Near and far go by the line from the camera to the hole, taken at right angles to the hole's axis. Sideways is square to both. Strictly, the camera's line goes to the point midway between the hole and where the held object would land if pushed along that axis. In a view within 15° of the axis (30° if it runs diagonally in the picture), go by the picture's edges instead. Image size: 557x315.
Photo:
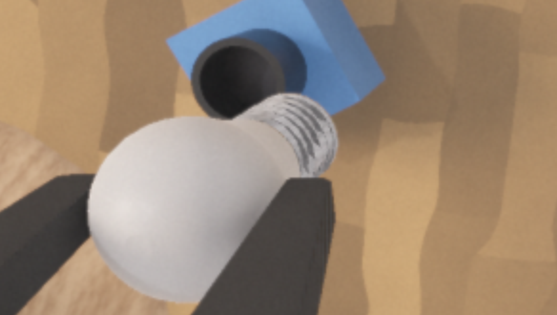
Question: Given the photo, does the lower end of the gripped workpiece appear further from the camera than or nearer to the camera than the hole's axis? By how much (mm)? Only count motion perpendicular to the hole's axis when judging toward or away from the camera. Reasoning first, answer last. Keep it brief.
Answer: Leading end at (297,135), hole at (238,83)
Gap along the axis ≈ 48.1 mm
Pushed straight in, it lands at (361,84)
Its miss has a component of 101.6 px nearer to the camera
Scale that way ≈ 4.94 px/mm
Offset = 101.6 / 4.94 = 20.6 mm
So: Nearer, 20.6 mm
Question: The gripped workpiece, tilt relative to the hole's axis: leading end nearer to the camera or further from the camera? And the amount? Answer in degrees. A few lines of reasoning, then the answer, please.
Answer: If it were straight, the gripped workpiece would be seen about 19° from end-on
It's seen about 32° from end-on
Its tail end leans 32 - 19 = 13° further from the camera, so its leading end points nearer to the camera
So: Nearer, 13°
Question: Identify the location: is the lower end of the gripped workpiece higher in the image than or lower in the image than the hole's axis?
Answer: Lower
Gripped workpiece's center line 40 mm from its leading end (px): (140,246)
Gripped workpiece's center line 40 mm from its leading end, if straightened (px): (202,209)
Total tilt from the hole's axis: 13°
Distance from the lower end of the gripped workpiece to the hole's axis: 24.1 mm
